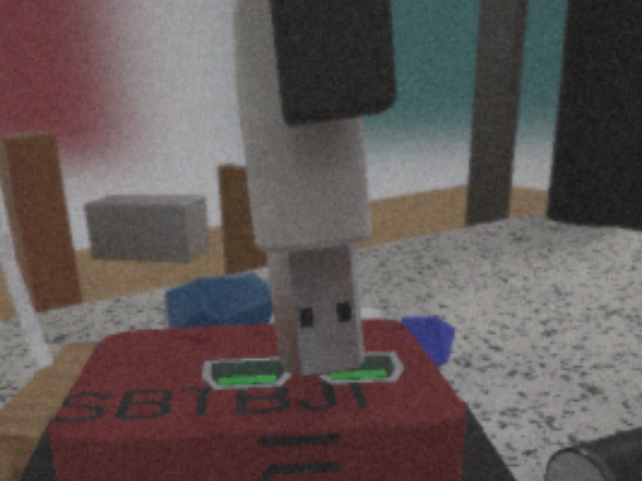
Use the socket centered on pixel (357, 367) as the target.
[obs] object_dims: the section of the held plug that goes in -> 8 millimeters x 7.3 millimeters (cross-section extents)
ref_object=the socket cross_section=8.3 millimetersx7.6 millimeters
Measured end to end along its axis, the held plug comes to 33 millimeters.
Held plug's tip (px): (323, 365)
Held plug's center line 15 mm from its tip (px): (308, 211)
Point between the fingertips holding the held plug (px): (324, 126)
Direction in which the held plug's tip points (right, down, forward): [0.13, 0.95, 0.28]
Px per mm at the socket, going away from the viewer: 3.1
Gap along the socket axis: 3.1 mm
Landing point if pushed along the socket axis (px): (324, 394)
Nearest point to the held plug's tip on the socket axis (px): (357, 341)

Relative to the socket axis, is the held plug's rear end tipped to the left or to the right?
Left

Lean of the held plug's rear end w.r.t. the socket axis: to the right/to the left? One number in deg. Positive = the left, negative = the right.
5

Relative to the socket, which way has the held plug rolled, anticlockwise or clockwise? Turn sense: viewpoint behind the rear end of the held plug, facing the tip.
Anticlockwise

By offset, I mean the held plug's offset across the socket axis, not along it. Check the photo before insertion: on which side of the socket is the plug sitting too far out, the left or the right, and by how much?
The left, 3.5 mm

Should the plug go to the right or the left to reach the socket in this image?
The right

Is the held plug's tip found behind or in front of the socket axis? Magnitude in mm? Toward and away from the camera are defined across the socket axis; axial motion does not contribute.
In front, 7.8 mm

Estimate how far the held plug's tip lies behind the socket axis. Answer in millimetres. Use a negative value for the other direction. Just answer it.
-7.8
